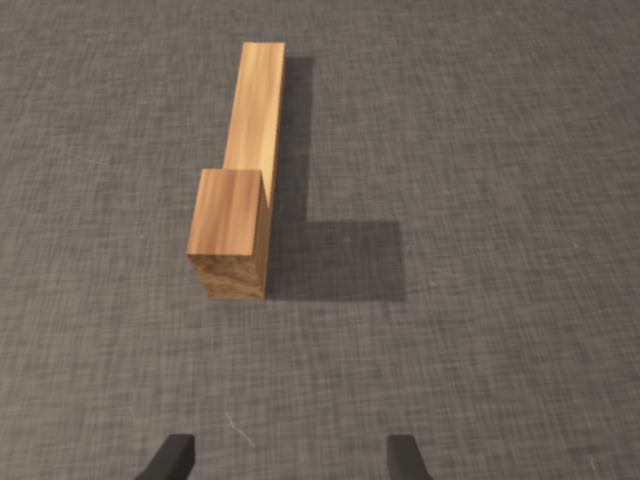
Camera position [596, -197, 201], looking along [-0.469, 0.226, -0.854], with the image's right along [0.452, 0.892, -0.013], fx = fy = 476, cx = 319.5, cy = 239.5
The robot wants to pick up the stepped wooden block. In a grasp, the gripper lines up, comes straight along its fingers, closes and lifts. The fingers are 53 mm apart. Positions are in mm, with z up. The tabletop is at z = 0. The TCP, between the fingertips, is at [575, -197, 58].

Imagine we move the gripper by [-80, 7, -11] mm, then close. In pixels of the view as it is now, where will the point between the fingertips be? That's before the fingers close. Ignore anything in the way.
[219, 241]

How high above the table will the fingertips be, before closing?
47 mm

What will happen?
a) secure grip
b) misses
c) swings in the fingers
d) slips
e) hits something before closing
b
